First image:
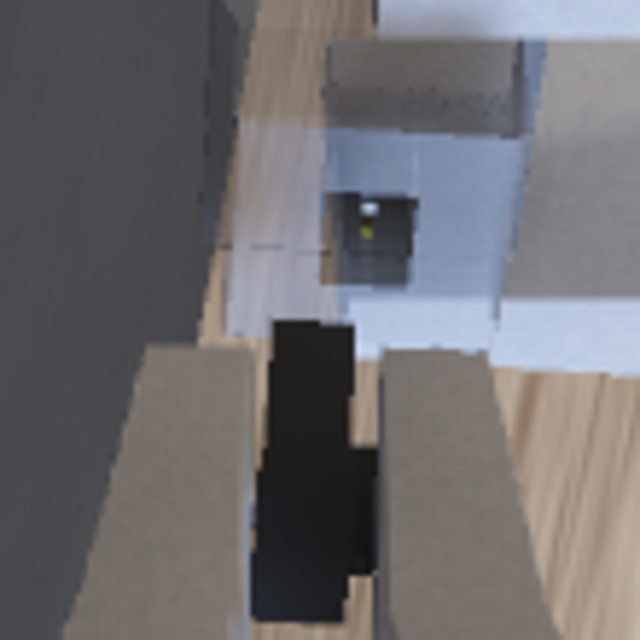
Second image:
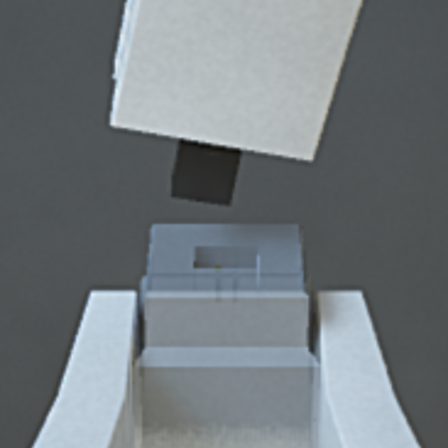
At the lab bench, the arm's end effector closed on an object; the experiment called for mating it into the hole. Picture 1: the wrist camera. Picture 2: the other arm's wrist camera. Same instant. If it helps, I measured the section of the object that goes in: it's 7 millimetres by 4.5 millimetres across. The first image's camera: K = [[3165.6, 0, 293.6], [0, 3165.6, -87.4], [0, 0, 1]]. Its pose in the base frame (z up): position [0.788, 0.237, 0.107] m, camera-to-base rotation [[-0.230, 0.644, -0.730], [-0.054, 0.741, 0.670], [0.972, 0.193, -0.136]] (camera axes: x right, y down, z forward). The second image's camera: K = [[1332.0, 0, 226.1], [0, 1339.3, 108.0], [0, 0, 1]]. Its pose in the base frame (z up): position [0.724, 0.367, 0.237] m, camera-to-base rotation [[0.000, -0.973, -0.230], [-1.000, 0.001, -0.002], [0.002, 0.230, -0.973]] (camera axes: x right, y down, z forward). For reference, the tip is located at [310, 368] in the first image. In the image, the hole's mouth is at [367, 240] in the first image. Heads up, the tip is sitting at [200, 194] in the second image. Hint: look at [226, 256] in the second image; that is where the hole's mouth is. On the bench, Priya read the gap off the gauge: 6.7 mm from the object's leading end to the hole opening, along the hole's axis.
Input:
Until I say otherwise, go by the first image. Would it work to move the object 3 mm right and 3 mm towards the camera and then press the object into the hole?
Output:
No. Tilt the object's rear end 11° away from the camera, pivoting on its tip. Then make that move, and slide it straight in.

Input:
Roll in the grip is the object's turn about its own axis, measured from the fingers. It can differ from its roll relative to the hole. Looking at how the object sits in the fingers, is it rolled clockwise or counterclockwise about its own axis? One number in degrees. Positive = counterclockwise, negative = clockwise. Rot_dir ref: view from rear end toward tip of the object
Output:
-2

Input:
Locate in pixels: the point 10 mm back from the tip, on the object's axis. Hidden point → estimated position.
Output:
[304, 492]

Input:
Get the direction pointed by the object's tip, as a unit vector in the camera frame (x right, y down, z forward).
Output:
[0.04, -0.52, 0.85]

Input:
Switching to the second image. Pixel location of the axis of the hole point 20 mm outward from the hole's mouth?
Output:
[226, 99]

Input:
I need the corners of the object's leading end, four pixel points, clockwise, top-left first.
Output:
[171, 180], [229, 189], [230, 208], [169, 198]

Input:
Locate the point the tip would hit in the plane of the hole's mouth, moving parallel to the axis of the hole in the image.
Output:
[200, 244]

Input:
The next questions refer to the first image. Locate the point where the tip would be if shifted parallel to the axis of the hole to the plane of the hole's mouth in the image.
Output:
[313, 274]
